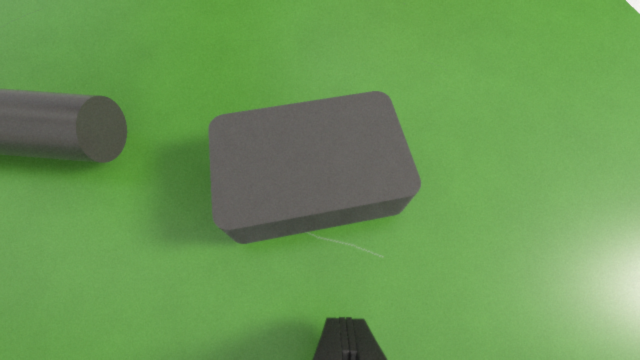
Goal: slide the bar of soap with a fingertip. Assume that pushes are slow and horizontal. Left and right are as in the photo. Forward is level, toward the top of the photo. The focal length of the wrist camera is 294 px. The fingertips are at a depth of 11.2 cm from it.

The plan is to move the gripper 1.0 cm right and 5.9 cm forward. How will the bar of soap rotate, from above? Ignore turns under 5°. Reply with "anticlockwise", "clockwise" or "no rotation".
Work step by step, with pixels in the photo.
The push goes from (344, 332) to (362, 189).
In the photo, it goes mostly up.
The center of mass is at (311, 165).
The push's line passes right of the center of mass.
Pushing up, right of the center of mass, turns it counterclockwise.
Answer: anticlockwise
